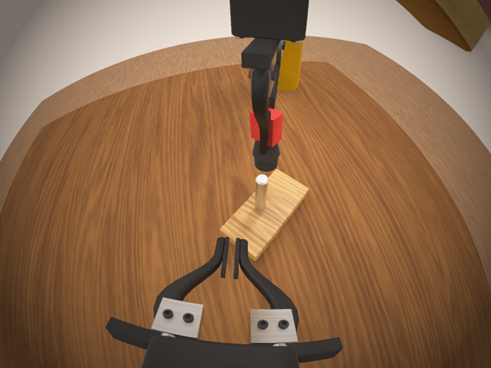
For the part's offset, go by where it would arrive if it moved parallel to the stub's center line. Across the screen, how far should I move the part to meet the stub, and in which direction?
2.1 mm to the left
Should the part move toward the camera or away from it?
away
